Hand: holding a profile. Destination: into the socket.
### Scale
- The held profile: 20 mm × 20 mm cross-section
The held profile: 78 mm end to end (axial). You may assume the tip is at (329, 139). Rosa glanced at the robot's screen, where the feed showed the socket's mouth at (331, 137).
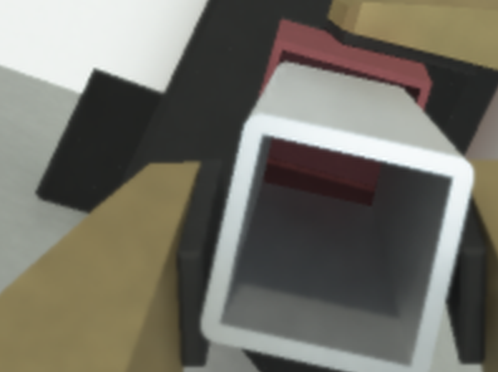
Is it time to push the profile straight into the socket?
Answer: No. Swing the profile's back end 7.0 degrees down in the image, pivoting on its tip. Roll it 3.5 degrees clockwise, as seen from its back end. Then slide it straight in.
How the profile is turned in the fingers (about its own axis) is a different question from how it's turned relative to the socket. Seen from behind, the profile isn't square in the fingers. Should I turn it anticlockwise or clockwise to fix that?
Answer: anticlockwise
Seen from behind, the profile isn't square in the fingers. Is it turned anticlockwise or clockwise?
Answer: clockwise
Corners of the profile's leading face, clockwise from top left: (278, 60), (409, 89), (379, 219), (249, 190)
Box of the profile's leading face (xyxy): [249, 60, 409, 219]
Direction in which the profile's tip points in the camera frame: [0.01, -0.03, 1.00]
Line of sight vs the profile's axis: 7.0 degrees
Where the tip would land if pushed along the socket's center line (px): (329, 136)
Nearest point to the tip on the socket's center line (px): (331, 140)
